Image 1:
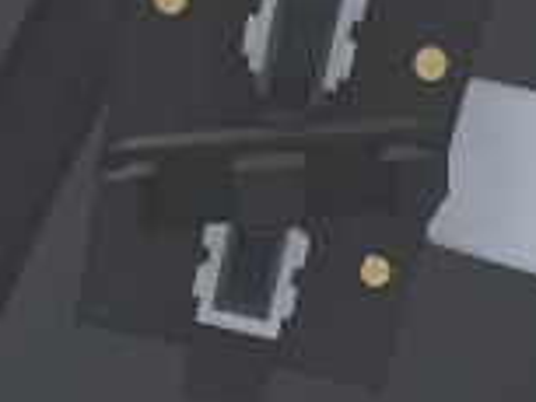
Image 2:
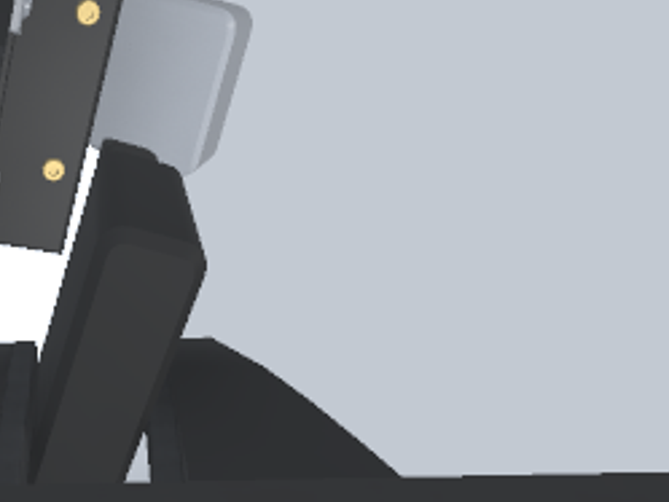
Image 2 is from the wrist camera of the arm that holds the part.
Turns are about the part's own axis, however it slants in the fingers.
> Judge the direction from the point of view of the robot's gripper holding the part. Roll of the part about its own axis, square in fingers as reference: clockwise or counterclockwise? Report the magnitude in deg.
clockwise, 17°
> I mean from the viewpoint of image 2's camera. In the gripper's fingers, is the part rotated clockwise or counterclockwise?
clockwise
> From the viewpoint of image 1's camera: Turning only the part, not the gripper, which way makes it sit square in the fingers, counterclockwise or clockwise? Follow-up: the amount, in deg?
clockwise, 17°
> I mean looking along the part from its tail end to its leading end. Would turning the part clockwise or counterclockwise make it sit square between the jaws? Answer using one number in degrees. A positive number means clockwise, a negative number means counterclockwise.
-17
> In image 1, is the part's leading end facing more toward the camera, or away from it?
toward
